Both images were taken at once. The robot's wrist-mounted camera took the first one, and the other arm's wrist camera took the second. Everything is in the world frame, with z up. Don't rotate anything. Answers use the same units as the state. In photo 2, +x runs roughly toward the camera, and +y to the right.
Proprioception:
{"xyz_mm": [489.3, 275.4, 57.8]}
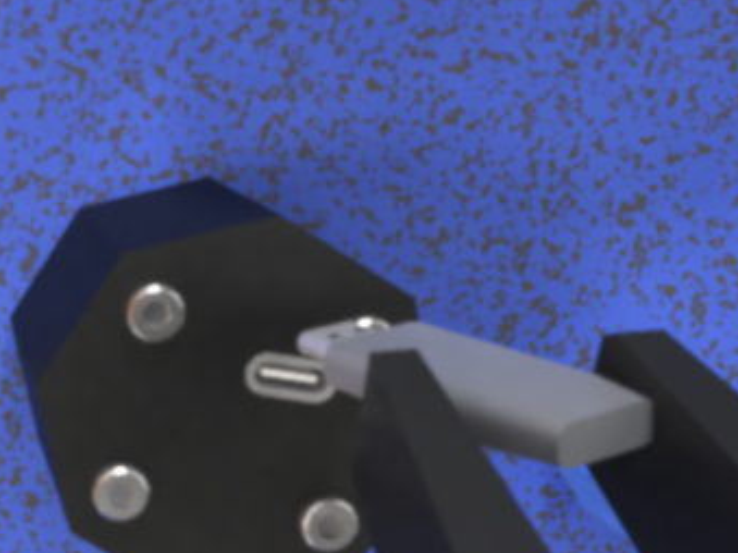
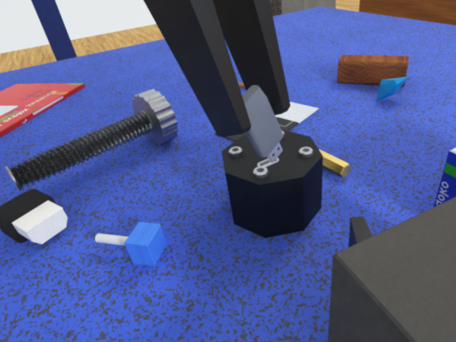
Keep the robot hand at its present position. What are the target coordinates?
[489.3, 275.4, 57.8]
